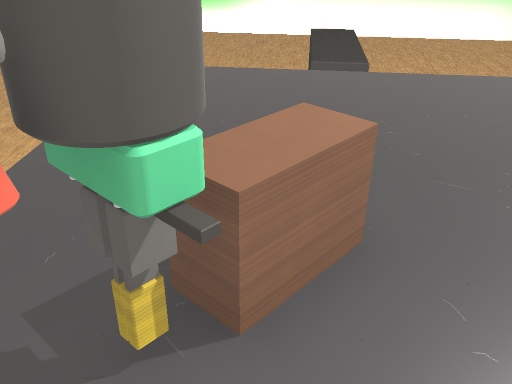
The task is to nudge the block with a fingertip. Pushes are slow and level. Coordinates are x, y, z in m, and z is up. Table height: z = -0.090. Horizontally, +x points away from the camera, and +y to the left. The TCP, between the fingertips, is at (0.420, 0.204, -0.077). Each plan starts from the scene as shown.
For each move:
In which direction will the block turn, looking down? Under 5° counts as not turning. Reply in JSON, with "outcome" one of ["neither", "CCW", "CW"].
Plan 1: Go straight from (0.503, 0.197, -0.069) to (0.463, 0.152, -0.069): {"outcome": "CCW"}
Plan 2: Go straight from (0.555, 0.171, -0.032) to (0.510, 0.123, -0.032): {"outcome": "CW"}
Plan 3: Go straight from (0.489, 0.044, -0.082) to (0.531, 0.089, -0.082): {"outcome": "CCW"}
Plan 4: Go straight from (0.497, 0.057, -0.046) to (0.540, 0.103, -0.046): {"outcome": "CCW"}
